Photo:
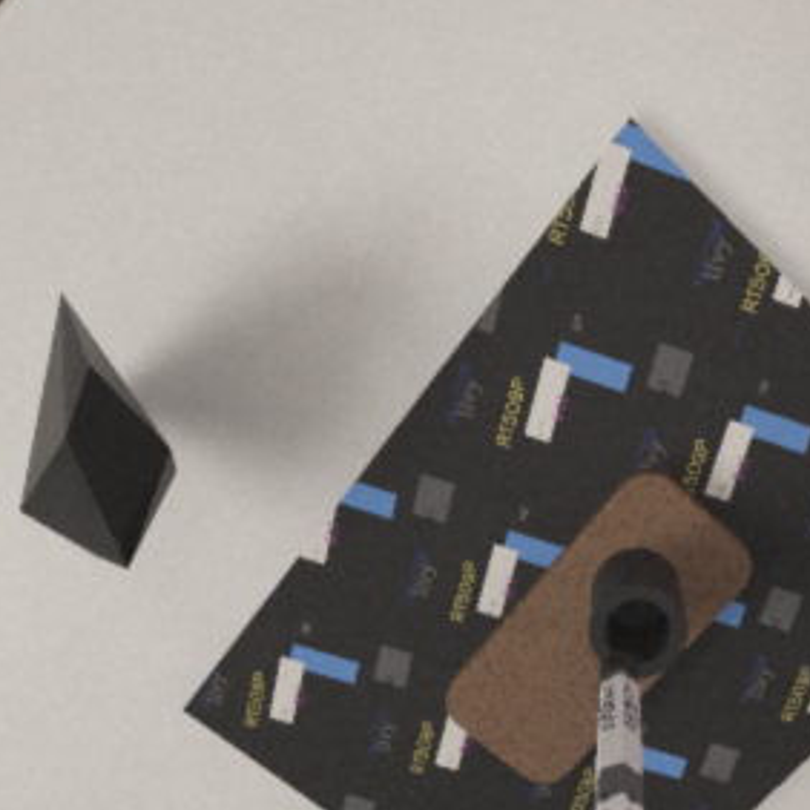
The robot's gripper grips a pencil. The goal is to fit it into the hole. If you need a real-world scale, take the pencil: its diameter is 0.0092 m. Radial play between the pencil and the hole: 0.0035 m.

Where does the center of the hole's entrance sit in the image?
(638, 632)
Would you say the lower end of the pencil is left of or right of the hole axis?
Left
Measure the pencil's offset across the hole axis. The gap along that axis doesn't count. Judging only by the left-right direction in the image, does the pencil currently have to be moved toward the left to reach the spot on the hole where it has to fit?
No
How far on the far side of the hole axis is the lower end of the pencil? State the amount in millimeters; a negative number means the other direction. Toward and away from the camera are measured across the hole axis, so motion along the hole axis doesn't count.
1
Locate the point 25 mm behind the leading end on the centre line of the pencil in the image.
(619, 708)
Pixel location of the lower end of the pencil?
(619, 668)
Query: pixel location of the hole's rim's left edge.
(606, 632)
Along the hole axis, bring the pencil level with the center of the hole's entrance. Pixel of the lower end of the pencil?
(619, 634)
